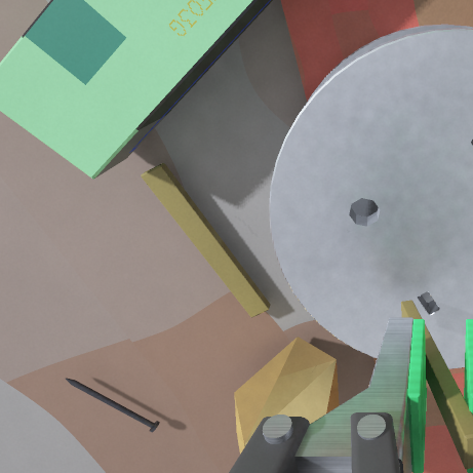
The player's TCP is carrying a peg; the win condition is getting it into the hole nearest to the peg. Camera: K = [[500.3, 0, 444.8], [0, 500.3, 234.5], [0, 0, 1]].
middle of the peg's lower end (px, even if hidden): x=407, y=311
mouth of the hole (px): x=428, y=303
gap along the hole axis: 7 mm
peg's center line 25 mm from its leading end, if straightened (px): x=414, y=370
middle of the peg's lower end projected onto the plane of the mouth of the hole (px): x=405, y=299

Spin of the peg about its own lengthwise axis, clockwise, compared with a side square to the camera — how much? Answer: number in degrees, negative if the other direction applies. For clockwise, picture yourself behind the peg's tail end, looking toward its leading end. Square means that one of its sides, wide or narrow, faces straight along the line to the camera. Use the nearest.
20

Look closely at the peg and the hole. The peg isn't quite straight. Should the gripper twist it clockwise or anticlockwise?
anticlockwise

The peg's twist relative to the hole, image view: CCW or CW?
CW

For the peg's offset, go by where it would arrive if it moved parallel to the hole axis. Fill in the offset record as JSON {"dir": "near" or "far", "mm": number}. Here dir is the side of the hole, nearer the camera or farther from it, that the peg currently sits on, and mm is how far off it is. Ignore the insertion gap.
{"dir": "near", "mm": 3}

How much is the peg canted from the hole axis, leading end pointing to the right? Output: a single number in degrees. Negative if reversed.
-9

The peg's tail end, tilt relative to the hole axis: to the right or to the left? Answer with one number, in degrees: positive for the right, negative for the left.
9

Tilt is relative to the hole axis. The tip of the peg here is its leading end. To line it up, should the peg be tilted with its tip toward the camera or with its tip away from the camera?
Tilt it 7° with its tip toward the camera.
